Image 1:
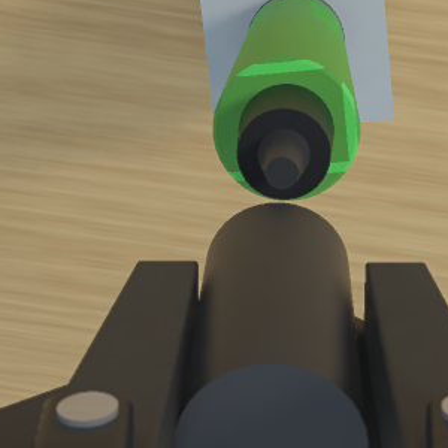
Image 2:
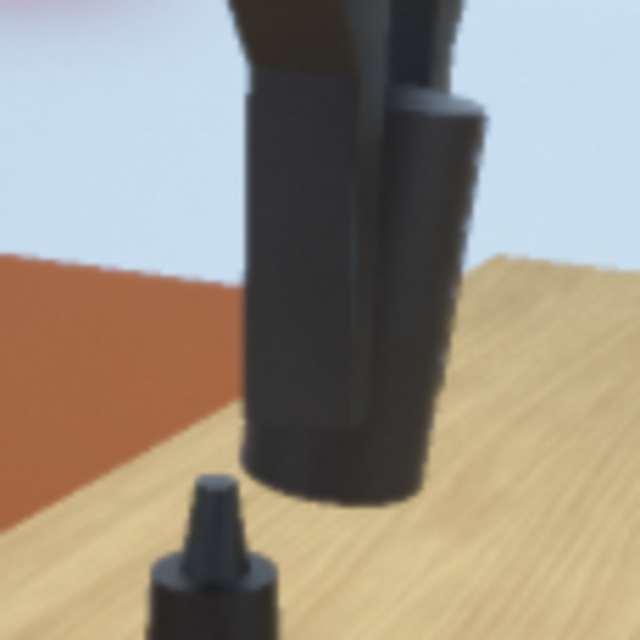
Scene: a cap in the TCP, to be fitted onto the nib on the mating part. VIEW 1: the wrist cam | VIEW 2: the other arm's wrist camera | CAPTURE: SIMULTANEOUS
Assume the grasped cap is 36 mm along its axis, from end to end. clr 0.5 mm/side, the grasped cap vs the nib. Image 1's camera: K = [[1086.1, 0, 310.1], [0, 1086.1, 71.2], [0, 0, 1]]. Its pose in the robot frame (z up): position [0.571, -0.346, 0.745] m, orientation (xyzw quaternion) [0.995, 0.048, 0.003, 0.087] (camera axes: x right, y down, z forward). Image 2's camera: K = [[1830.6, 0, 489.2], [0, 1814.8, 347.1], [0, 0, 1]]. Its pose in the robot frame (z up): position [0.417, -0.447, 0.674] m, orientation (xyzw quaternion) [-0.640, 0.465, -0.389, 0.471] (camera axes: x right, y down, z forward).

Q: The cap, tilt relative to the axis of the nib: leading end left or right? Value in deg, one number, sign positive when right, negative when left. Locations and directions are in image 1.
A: -2
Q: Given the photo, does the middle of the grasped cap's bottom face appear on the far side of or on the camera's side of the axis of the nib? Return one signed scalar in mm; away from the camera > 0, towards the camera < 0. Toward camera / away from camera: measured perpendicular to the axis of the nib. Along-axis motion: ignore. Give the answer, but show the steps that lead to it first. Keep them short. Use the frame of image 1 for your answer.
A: Image 1: leading end at (277, 267), nib at (281, 173)
Image 2: leading end at (331, 474), nib at (216, 480)
Let g be the gap along the axis, d the offset away from image 1's camera, and s the offset to the right in image 1
s ≈ 0.6 mm
In image 1 it looks 11.4 mm out along the axis: 0.27 g + 0.96 d - 0.01 s = 11.4
In image 2 it looks 0.7 mm out along the axis: 0.94 g - 0.13 d + 0.3 s = 0.7
Solving: g = 2.1 mm, d = 11.3 mm
Final answer: 11.3
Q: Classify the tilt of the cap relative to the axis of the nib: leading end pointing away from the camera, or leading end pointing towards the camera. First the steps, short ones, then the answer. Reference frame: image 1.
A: Leading end at (277, 267)
30 mm back along its center line: (272, 408)
If it were straight, that would be at (267, 379)
The difference has a component of 30.0 px away from the camera
At about 9.82 px/mm, that's 30.0 / 9.82 = 3.1 mm
Its back end leans asin(3.1 / 30) = 6° that way, so its leading end points towards the camera
Final answer: towards
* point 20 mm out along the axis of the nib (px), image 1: (276, 224)
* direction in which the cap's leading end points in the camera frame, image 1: [-0.01, -0.28, 0.96]
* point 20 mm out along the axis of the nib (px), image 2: (221, 277)
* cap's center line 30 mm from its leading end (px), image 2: (379, 163)
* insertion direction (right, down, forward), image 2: [-0.06, 0.97, 0.25]
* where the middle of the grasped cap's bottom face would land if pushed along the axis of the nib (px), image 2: (330, 495)
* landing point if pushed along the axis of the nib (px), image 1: (277, 261)
